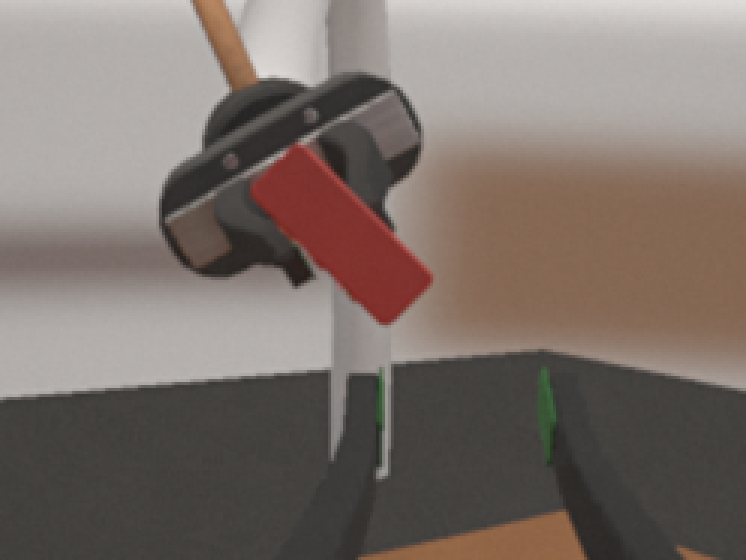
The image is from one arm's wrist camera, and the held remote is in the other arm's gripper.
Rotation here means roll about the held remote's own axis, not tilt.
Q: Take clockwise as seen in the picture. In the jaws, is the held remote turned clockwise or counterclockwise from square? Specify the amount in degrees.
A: counterclockwise, 15.4°
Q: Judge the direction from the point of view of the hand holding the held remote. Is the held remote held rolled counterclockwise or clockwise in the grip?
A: clockwise
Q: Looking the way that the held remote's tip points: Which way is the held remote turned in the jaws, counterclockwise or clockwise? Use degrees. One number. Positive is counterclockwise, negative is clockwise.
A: -15.4
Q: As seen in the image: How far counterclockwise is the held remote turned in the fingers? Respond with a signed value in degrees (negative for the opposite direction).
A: 15.4
